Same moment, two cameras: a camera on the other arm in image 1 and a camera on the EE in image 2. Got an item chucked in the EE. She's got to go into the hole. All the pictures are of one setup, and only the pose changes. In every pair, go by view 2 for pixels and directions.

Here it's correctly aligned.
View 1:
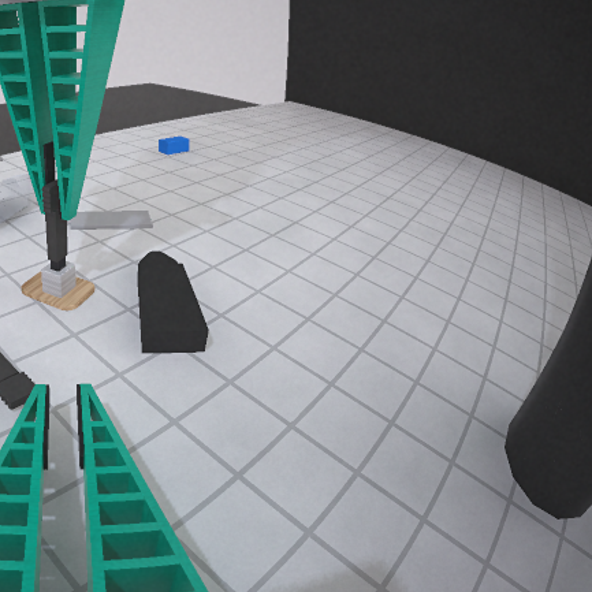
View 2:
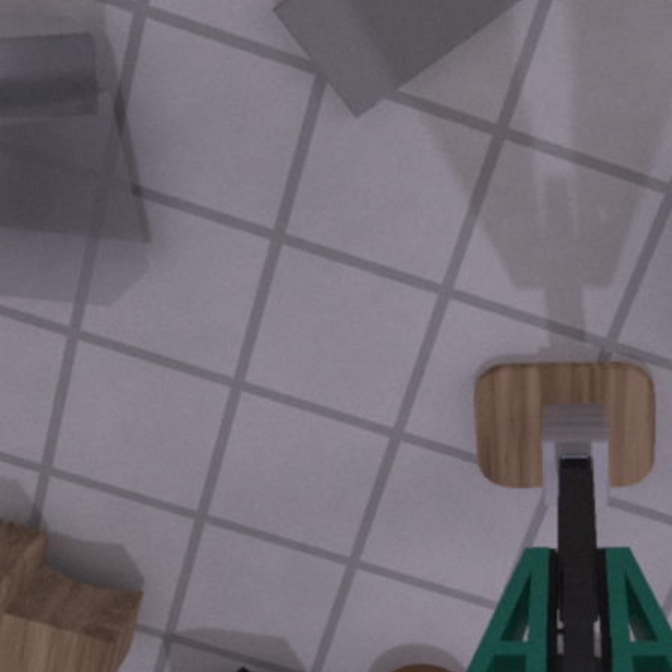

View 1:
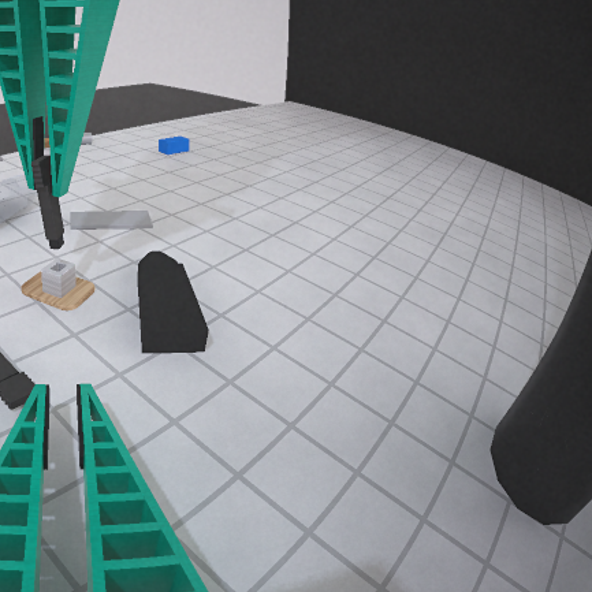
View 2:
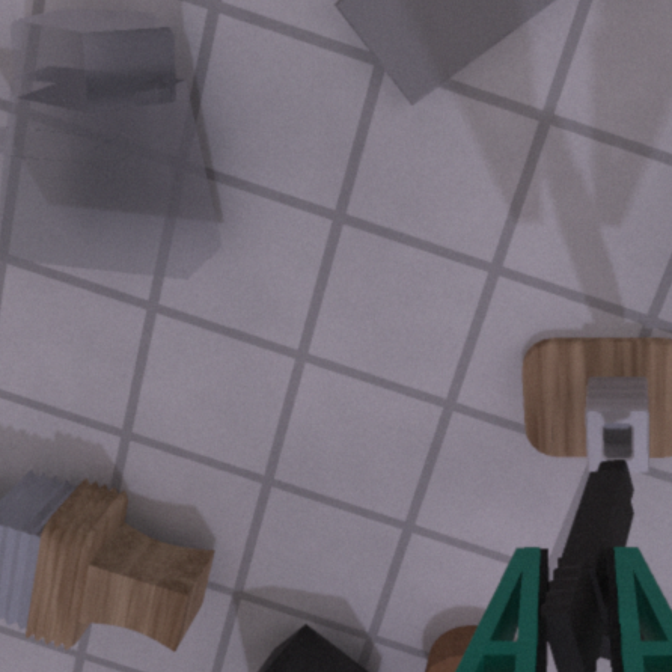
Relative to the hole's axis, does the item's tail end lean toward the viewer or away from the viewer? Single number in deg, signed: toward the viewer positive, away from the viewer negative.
0

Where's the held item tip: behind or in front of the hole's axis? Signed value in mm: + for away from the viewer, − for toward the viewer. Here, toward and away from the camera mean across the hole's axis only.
0

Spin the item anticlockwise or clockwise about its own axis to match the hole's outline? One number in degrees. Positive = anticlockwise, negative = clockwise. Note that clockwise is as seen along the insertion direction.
-12
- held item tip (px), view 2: (616, 476)
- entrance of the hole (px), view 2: (617, 442)

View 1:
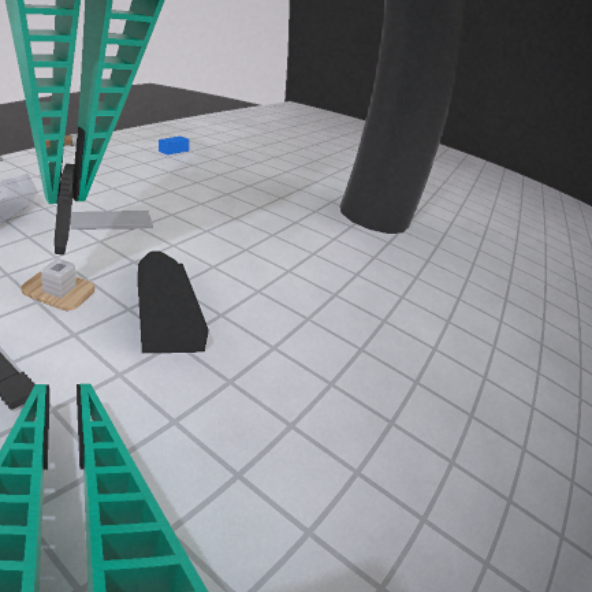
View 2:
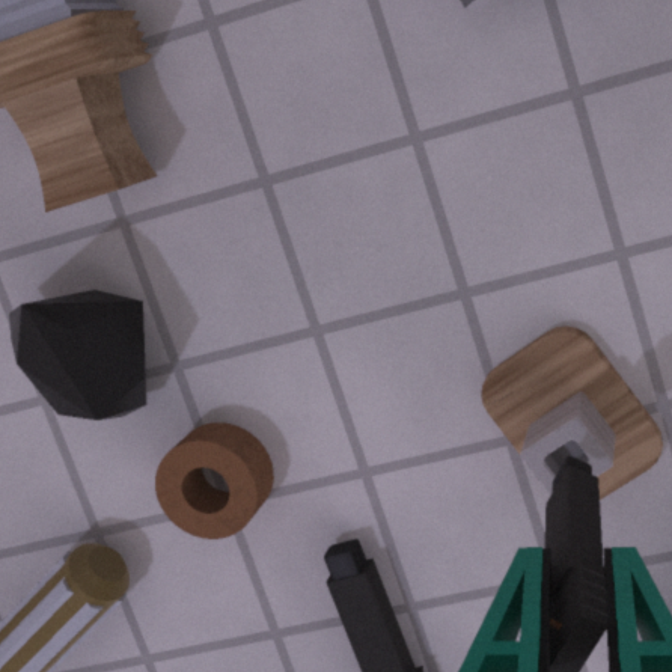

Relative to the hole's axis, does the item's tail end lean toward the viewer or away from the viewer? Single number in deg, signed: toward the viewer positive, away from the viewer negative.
-6

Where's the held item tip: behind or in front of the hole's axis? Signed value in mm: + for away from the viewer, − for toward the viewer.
-2

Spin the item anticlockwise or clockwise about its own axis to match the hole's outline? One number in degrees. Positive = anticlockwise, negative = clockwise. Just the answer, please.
-27
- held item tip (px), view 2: (571, 474)
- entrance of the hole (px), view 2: (566, 460)

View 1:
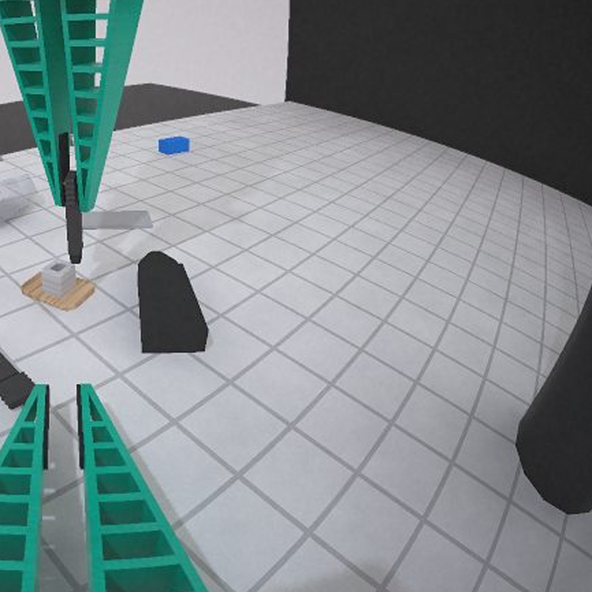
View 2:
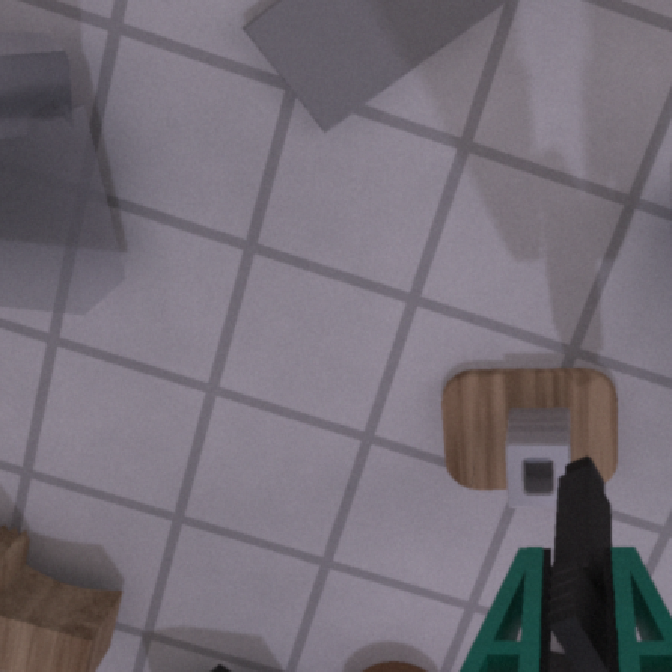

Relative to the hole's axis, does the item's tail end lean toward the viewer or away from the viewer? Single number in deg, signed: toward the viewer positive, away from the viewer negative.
0

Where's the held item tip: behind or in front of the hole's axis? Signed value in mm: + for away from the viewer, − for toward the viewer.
-4

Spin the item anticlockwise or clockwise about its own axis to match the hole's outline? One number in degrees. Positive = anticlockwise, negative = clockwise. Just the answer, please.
-25
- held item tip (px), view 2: (585, 474)
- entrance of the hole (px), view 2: (538, 476)
